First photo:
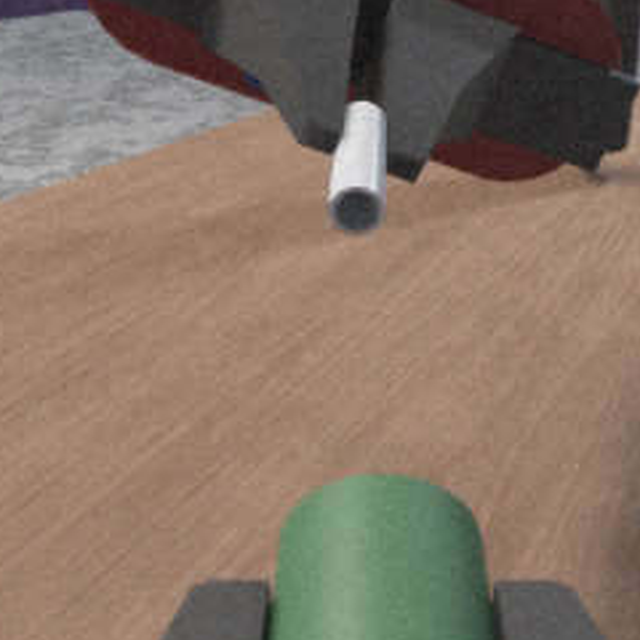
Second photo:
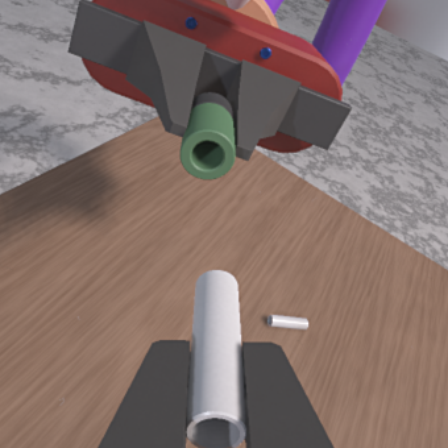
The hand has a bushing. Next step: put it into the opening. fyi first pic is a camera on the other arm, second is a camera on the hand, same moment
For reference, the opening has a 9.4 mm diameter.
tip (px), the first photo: (356,211)
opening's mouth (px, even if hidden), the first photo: (380,543)
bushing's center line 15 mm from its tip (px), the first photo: (360,158)
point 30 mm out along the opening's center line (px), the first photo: (377,326)
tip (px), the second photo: (216,287)
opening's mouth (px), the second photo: (207,156)
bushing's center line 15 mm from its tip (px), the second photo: (216,354)
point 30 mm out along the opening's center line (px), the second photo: (204,214)
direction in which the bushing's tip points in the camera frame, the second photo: [0.04, -0.42, 0.91]
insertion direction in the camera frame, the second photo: [0.04, -0.48, 0.88]
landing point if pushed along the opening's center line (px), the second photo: (217,154)
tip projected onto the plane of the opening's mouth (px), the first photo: (349,529)
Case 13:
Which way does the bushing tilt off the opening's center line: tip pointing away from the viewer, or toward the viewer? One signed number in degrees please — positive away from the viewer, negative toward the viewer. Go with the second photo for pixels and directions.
3
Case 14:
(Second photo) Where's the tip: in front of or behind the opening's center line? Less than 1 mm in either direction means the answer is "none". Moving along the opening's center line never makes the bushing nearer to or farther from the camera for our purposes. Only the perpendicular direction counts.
none
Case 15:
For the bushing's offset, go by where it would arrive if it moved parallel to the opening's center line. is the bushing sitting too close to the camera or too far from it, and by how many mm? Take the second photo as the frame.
too close to the camera, 0.7 mm
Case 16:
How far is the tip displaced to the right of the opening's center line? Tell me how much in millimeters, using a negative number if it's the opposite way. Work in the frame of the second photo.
2.9
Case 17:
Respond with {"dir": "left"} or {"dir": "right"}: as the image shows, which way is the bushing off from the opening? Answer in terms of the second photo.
{"dir": "right"}
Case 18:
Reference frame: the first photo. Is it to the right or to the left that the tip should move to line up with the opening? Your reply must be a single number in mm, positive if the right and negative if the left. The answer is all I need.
2.5
